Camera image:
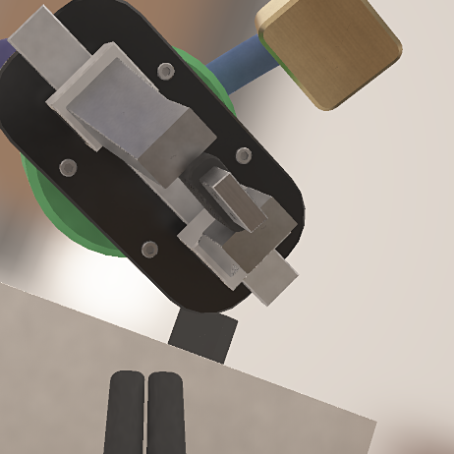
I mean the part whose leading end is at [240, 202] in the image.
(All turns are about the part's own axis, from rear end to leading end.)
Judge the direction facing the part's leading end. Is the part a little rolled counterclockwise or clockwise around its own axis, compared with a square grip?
Clockwise

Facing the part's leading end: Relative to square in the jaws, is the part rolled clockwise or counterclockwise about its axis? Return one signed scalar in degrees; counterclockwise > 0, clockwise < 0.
-3.3

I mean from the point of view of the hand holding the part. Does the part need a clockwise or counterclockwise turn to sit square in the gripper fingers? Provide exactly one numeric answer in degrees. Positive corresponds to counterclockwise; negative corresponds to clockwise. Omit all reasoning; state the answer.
-3.3

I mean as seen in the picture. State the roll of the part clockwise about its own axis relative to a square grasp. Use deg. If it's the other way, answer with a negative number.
3.3
